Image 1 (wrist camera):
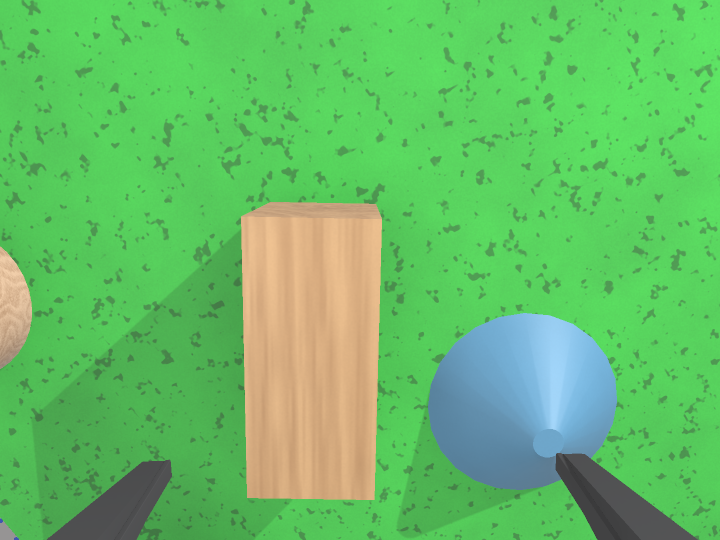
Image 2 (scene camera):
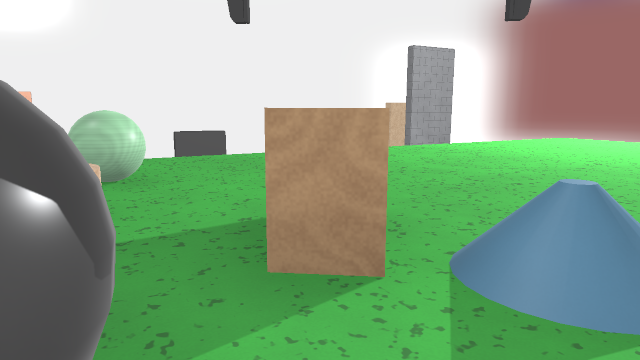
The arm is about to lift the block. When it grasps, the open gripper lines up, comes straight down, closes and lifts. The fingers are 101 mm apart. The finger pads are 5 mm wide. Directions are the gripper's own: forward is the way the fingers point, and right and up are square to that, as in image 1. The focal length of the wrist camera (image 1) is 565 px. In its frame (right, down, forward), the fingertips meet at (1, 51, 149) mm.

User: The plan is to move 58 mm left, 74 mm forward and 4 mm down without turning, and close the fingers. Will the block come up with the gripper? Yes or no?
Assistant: No

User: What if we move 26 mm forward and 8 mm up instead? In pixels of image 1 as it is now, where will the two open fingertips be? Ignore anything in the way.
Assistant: (196, 399) and (527, 393)

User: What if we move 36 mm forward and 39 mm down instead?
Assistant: (215, 515) and (513, 510)
